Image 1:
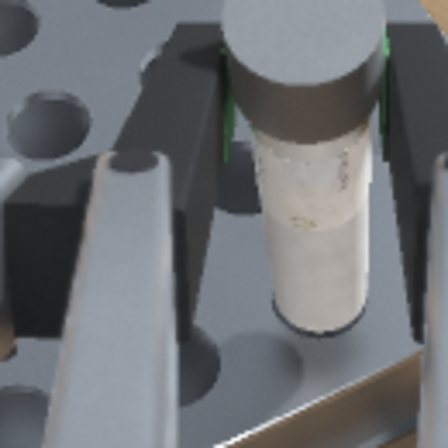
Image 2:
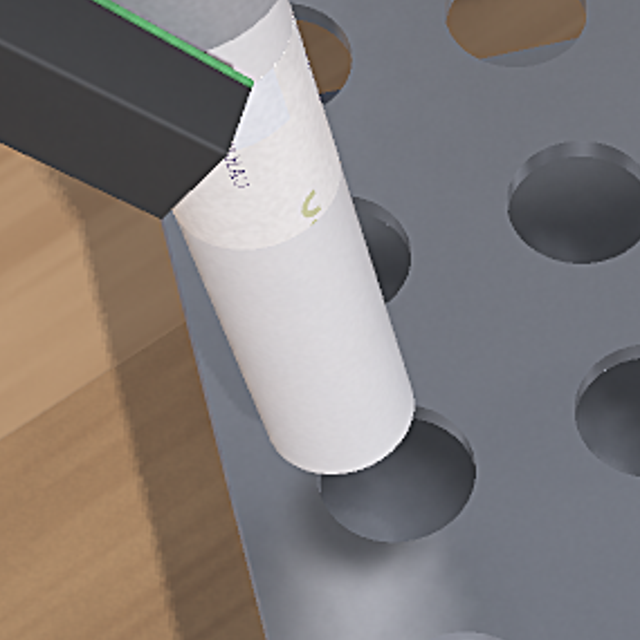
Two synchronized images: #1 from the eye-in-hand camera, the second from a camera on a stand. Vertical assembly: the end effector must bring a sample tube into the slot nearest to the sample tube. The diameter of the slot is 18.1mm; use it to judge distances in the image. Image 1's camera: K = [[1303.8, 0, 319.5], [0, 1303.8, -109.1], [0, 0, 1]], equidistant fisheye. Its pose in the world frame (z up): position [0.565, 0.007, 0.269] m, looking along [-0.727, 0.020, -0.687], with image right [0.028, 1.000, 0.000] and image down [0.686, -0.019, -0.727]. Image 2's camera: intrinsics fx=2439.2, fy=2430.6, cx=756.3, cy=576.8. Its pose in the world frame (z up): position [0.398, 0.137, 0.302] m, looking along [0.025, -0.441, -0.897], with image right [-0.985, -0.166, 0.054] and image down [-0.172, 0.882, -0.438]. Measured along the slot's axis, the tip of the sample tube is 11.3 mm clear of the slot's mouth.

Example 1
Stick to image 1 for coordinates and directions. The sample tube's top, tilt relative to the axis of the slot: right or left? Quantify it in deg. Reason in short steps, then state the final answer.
Leading end at (320, 290)
50 mm back along its center line: (312, 155)
If it were straight, that would be at (320, 123)
The difference has a component of 8.6 px left
At about 6.97 px/mm, that's 8.6 / 6.97 = 1.2 mm
Its top leans asin(1.2 / 50) = 1° that way, so its leading end points right
Answer: left, 1°

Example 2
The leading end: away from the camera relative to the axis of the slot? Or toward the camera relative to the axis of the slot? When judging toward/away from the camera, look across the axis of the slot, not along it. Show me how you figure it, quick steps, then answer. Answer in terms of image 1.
Image 1: leading end at (320, 290), slot at (319, 295)
Image 2: leading end at (341, 415), slot at (396, 472)
Let g be the gap along the axis, d the offset away from image 1's camera, and s the offset to the right in image 1
s ≈ 0.2 mm
In image 1 it looks 0.9 mm out along the axis: 0.48 g + 0.88 d = 0.9
In image 2 it looks 7.1 mm out along the axis: 0.48 g - 0.34 d - 0.81 s = 7.1
Solving: g = 11.4 mm, d = -5.2 mm
Answer: toward

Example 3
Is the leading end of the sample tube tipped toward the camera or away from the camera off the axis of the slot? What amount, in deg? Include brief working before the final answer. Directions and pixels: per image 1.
Leading end at (320, 290)
50 mm back along its center line: (312, 155)
If it were straight, that would be at (320, 123)
The difference has a component of 30.8 px toward the camera
At about 5.63 px/mm, that's 30.8 / 5.63 = 5.5 mm
Its top leans asin(5.5 / 50) = 6° that way, so its leading end points away from the camera
Answer: away, 6°
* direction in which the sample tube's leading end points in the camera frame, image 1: [0.02, 0.65, 0.76]
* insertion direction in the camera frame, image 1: [0.00, 0.73, 0.69]
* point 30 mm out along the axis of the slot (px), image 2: (373, 334)
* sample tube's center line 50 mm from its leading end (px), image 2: (234, 125)
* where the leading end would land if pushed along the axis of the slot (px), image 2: (351, 464)
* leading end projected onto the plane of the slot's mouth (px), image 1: (320, 320)

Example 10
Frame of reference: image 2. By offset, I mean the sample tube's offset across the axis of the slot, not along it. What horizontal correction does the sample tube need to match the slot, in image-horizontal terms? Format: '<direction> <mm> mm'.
right 4.9 mm

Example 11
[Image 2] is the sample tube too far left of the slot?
yes

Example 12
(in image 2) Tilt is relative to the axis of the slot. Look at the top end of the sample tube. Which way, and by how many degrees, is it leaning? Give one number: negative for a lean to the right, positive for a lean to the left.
+5°

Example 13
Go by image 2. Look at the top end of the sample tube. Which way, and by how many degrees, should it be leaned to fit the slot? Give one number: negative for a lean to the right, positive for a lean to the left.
-5°
